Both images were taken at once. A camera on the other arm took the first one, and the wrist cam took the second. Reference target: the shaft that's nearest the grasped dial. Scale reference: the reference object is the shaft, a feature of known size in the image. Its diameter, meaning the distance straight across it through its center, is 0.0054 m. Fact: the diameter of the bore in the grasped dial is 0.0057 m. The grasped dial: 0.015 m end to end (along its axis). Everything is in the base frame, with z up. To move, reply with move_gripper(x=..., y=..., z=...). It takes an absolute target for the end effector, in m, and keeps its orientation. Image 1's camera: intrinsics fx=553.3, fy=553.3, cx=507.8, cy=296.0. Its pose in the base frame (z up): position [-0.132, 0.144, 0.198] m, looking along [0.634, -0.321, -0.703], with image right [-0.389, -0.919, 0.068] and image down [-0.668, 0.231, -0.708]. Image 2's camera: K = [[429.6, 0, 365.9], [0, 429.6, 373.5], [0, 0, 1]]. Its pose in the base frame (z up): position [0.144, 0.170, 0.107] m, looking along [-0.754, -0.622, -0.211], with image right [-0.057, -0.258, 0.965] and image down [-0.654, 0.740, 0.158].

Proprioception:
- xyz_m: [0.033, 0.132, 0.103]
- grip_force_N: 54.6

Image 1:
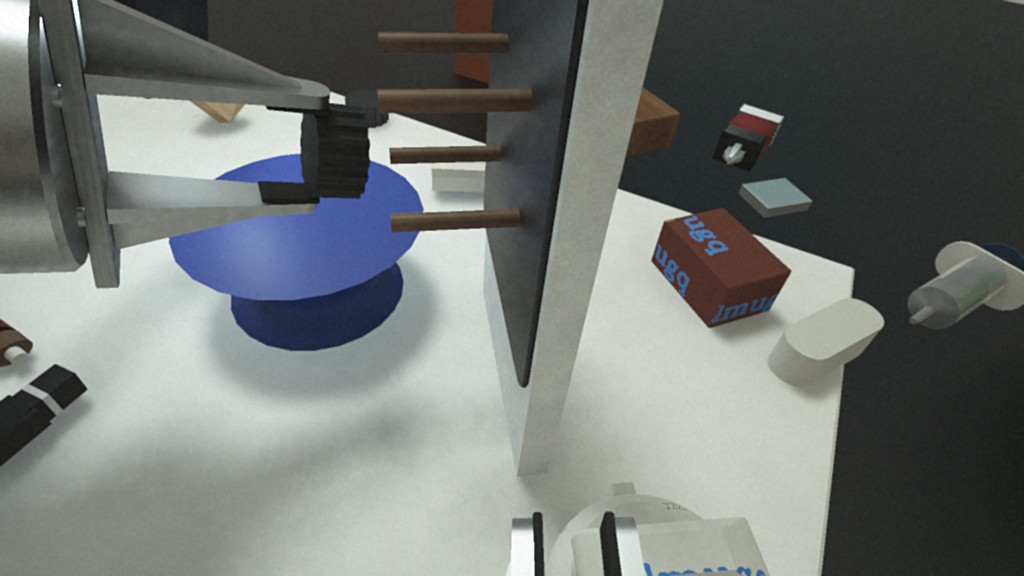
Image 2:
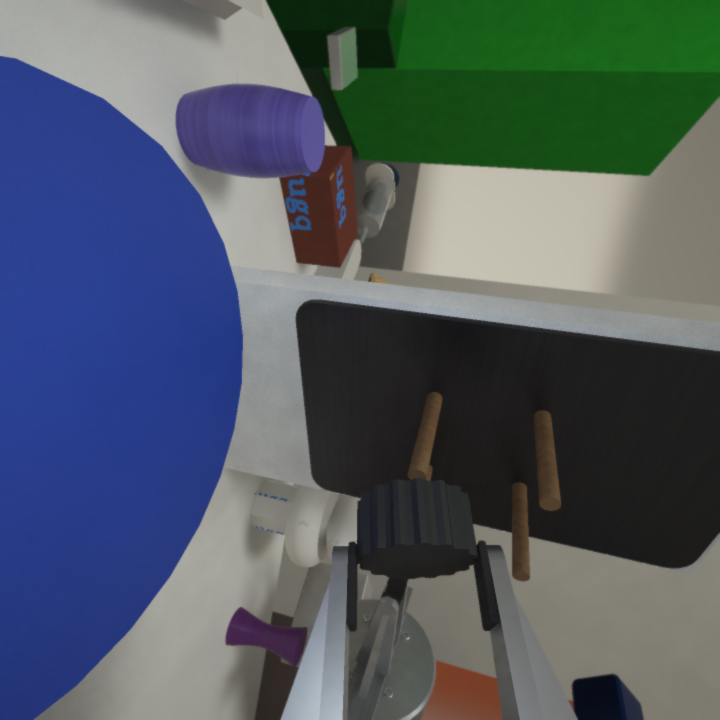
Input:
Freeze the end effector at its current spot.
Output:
move_gripper(x=0.033, y=0.132, z=0.103)
